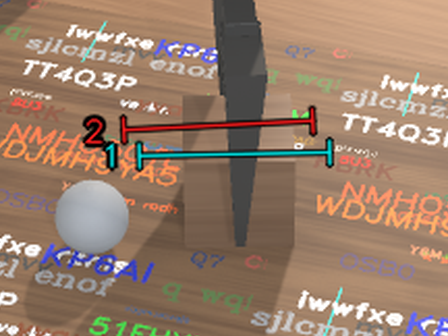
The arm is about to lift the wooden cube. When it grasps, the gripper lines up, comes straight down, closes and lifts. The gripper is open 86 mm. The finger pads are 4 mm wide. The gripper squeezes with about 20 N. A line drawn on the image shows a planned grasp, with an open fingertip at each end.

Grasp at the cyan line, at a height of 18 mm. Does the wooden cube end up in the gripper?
Yes.
